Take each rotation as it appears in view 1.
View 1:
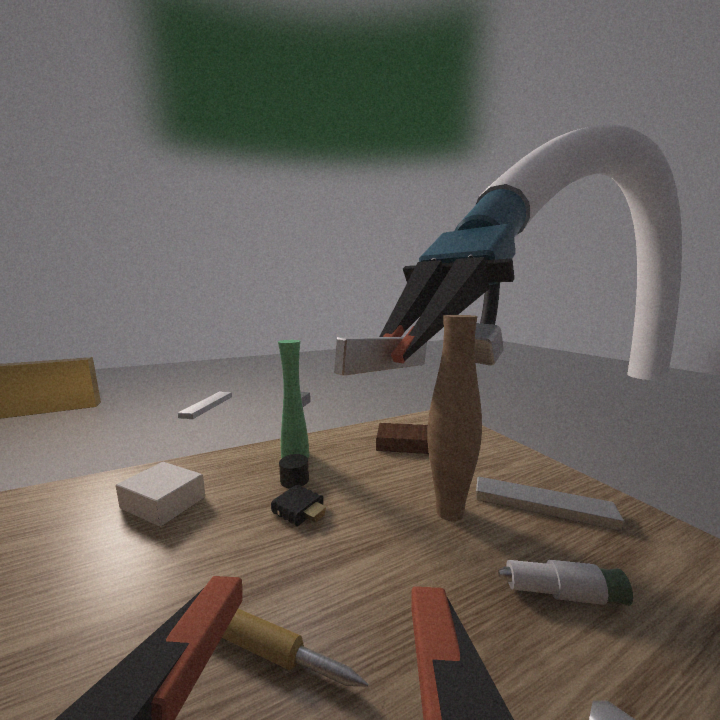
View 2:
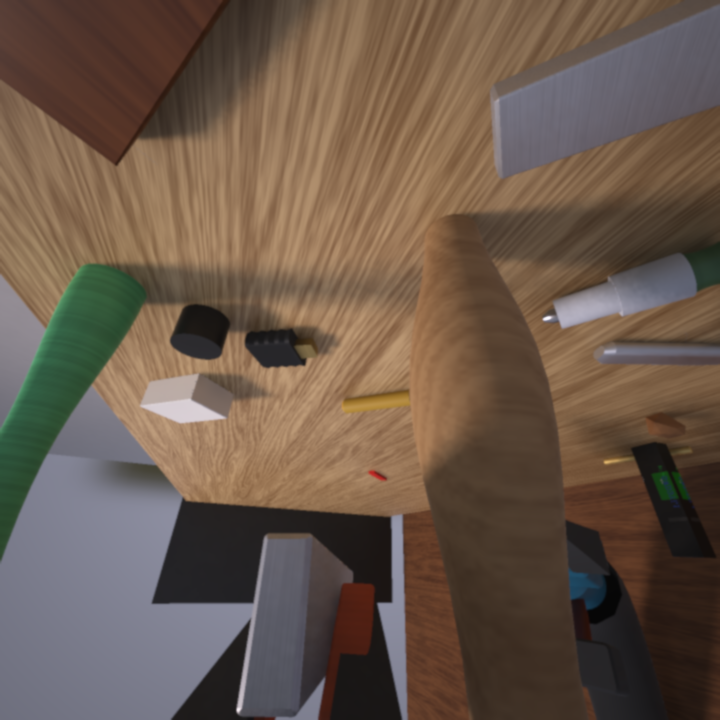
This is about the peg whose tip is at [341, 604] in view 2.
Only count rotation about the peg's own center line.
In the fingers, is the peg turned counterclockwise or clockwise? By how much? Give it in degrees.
2.4° clockwise
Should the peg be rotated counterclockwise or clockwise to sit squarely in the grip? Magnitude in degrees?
2.4° counterclockwise
